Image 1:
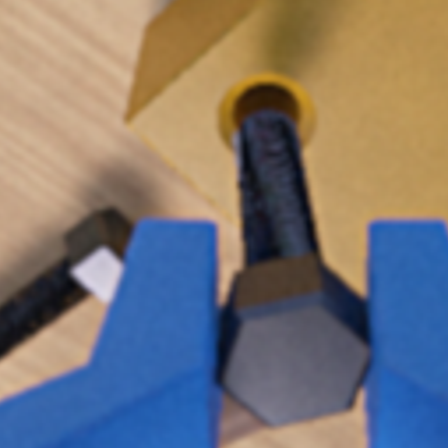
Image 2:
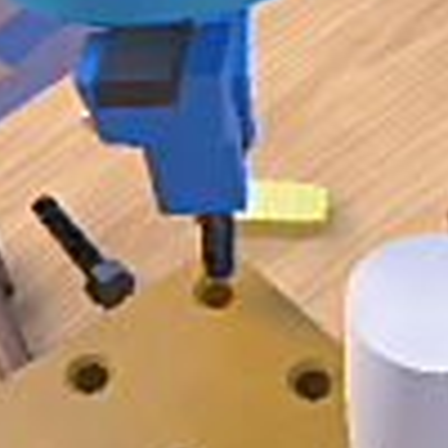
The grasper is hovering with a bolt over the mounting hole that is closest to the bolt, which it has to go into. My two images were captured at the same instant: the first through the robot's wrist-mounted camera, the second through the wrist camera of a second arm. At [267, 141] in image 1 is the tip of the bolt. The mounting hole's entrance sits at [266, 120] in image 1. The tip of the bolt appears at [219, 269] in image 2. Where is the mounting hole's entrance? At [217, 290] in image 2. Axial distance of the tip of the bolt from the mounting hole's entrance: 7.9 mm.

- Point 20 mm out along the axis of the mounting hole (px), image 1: [268, 200]
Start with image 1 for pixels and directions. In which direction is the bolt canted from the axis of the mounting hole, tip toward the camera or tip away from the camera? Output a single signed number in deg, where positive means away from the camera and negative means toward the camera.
4
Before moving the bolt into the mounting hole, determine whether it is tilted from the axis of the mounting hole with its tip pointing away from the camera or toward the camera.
Away
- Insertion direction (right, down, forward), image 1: [-0.03, -0.37, 0.93]
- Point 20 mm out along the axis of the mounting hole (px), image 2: [209, 234]
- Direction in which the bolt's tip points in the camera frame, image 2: [-0.05, 0.53, 0.85]
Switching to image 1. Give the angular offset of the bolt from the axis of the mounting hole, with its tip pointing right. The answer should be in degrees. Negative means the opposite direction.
-2
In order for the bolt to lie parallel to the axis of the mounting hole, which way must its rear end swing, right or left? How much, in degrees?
2° left
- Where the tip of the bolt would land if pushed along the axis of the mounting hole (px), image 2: [221, 290]
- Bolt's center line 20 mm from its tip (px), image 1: [277, 218]
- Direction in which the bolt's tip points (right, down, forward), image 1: [-0.07, -0.31, 0.95]
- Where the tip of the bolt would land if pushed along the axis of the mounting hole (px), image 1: [266, 111]
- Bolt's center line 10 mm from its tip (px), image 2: [218, 242]
